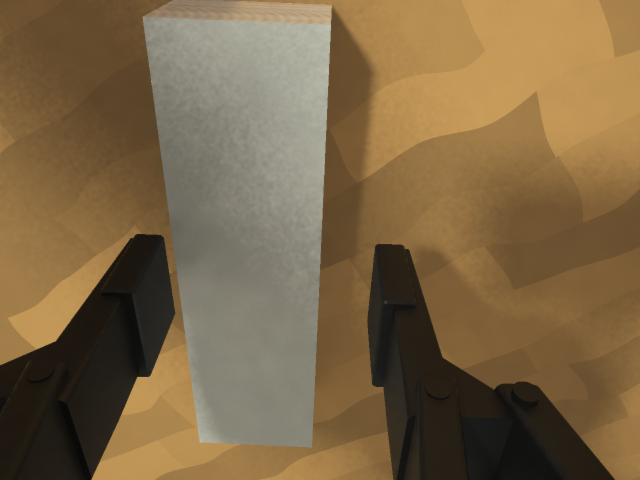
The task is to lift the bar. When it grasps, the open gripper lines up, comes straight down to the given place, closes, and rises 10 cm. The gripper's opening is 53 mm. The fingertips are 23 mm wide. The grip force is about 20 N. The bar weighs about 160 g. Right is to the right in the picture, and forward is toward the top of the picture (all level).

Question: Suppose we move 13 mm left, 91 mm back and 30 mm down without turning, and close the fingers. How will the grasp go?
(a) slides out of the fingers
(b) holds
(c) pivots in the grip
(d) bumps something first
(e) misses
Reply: b
